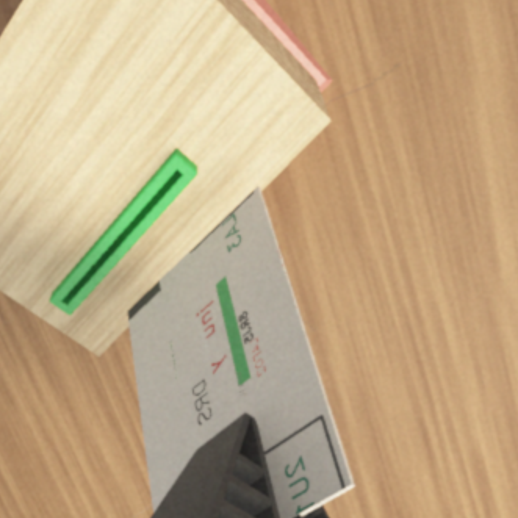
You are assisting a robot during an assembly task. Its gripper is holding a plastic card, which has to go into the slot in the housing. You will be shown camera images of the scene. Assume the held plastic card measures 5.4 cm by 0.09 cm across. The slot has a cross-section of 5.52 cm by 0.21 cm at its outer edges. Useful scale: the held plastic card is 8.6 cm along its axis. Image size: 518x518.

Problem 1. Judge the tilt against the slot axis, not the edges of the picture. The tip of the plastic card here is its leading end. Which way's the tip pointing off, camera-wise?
Toward the camera.
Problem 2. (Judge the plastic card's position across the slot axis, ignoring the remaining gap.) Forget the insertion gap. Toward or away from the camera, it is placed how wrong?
Too much toward the camera
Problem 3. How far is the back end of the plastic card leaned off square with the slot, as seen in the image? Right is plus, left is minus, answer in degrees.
13°
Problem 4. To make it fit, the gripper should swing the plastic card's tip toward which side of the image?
Right
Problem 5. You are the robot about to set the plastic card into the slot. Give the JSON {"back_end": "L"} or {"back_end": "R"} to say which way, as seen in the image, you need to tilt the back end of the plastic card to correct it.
{"back_end": "L"}
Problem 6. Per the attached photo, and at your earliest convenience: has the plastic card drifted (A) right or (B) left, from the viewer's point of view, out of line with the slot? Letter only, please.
A
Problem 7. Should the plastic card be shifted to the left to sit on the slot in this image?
Yes
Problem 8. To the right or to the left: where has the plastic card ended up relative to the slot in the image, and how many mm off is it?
To the right, 19.7 mm
